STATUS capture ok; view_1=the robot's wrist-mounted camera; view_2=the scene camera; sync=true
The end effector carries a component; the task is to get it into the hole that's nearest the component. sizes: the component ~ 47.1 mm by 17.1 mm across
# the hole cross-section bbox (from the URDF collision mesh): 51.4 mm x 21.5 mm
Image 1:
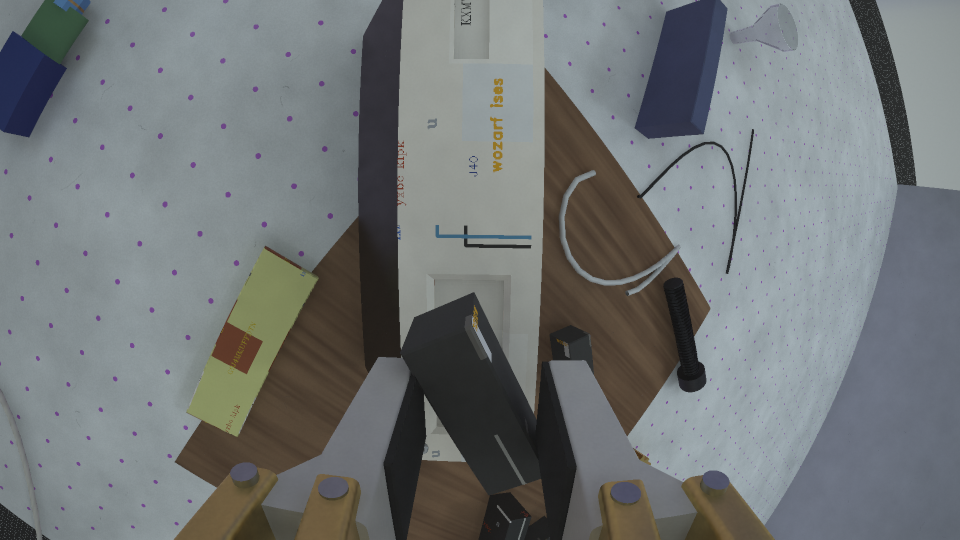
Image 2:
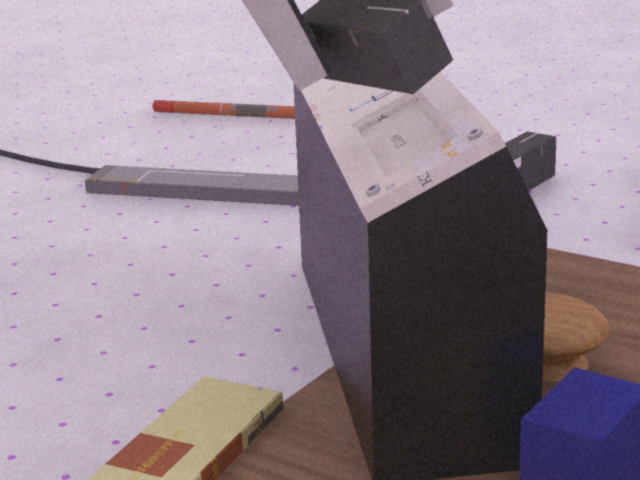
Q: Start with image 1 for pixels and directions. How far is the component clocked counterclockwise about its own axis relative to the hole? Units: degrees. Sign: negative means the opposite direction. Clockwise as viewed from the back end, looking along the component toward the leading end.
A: 25
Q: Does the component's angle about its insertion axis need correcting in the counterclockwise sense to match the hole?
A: No.
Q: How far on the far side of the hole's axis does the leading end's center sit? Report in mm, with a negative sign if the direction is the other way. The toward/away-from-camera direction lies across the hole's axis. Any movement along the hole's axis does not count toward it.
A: -2.8
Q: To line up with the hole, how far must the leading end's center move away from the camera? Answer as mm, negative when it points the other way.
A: 2.8
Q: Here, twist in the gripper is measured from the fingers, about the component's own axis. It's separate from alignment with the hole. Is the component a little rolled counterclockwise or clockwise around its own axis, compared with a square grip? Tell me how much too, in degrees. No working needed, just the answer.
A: 25° counterclockwise
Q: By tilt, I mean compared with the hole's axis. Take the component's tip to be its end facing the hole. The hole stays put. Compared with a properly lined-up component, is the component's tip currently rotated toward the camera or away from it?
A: The tip is rotated 6° toward the camera.
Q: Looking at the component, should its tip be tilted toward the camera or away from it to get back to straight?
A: away
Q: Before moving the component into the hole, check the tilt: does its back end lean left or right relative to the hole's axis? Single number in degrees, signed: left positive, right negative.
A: -1
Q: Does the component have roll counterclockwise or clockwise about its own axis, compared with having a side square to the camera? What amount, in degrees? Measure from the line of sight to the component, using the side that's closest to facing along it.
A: 25° counterclockwise
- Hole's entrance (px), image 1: (468, 360)
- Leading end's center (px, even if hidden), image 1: (481, 376)
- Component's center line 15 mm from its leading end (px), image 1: (481, 407)
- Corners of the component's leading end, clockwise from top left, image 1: (417, 317), (473, 294), (538, 427), (489, 444)
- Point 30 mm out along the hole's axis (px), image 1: (462, 405)
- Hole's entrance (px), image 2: (399, 130)
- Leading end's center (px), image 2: (385, 70)
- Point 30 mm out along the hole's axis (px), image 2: (354, 45)
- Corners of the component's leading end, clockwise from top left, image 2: (324, 78), (360, 49), (451, 62), (413, 94)
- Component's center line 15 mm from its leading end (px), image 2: (363, 28)
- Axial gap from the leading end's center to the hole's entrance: 17.8 mm
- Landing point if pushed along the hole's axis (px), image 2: (411, 120)
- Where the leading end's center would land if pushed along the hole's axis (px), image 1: (482, 353)
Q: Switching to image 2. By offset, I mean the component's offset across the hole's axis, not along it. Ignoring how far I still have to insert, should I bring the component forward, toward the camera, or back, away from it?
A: I should bring it forward.
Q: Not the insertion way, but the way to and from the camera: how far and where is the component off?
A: 2.8 mm too far from the camera
